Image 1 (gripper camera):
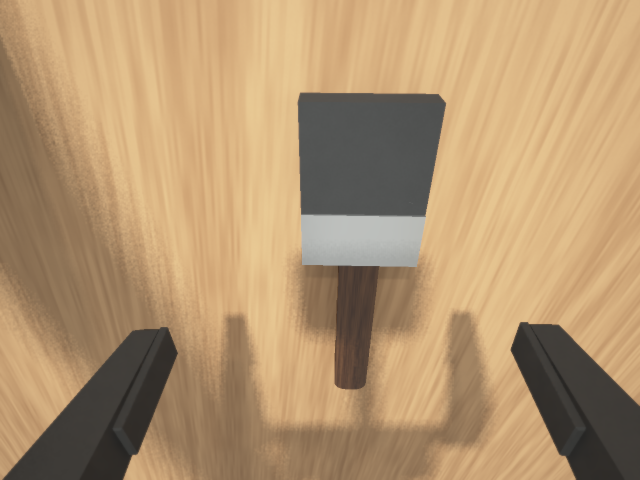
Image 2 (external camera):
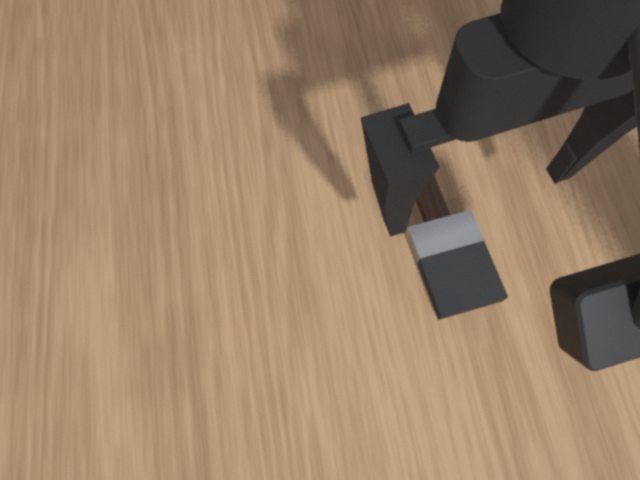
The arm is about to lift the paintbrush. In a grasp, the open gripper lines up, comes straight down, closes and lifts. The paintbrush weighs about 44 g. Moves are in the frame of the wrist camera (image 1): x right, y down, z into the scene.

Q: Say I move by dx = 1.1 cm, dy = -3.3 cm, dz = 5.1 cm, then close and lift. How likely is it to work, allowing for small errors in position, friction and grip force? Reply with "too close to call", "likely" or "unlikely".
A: likely

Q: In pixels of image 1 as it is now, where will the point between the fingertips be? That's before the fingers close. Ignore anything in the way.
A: (359, 233)

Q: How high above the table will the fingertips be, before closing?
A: 0.6 cm

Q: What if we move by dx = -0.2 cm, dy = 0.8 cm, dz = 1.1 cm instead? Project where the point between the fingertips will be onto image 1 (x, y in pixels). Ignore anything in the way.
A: (333, 353)

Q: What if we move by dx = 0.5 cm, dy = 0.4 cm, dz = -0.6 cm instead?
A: (358, 357)
